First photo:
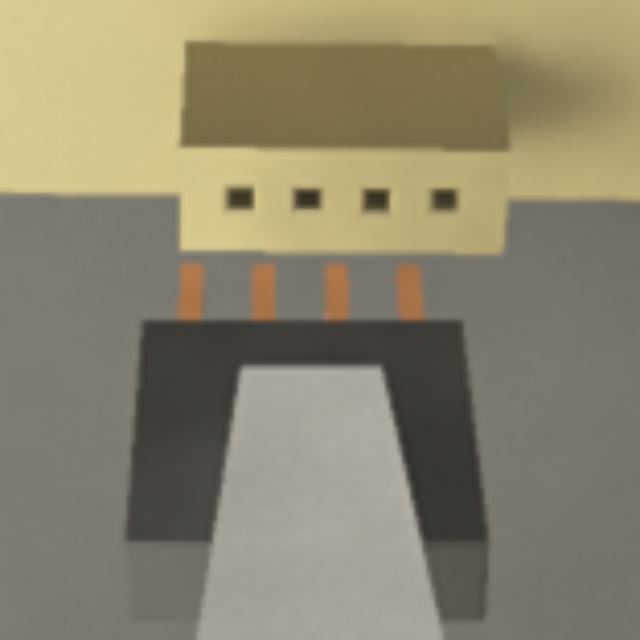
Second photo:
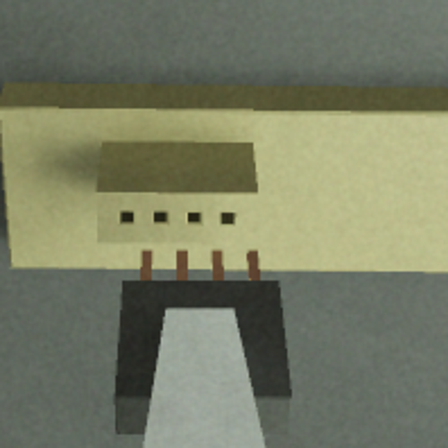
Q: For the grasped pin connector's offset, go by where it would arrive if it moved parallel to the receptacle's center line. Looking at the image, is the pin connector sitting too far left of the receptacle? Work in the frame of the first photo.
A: Yes
